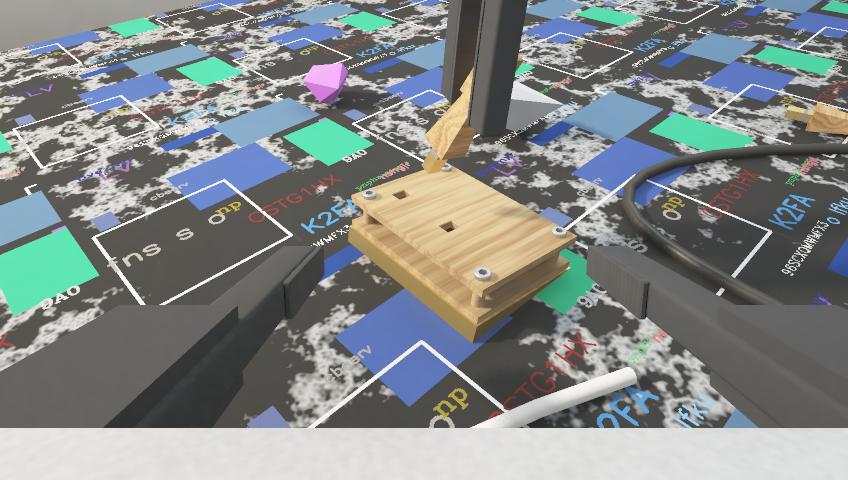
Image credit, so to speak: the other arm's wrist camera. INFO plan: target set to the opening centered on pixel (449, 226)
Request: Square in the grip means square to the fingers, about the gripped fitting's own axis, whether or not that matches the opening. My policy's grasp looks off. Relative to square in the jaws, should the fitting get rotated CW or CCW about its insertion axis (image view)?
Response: CW
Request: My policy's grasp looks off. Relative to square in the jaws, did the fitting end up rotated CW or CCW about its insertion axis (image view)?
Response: CCW
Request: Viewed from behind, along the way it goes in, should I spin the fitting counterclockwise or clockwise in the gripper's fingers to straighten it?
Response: clockwise
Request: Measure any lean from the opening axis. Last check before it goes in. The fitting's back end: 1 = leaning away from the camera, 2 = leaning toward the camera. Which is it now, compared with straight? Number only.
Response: 2
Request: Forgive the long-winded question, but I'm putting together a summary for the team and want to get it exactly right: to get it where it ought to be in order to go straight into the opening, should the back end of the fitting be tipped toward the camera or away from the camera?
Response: Away
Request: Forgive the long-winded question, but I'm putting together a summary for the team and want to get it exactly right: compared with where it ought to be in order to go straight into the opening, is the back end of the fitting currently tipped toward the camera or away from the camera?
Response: Toward
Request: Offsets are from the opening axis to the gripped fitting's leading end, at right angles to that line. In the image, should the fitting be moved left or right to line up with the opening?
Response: Right
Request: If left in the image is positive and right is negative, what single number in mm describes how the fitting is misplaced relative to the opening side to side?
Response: +10.3 mm
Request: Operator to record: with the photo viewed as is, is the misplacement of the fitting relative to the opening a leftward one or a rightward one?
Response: Leftward
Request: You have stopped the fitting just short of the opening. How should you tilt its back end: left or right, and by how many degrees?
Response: Left, 22°
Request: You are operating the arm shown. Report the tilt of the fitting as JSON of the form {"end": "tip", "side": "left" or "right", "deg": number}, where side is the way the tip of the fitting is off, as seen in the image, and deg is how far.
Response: {"end": "tip", "side": "left", "deg": 22}
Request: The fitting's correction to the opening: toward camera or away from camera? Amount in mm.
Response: Toward camera, 12.1 mm.
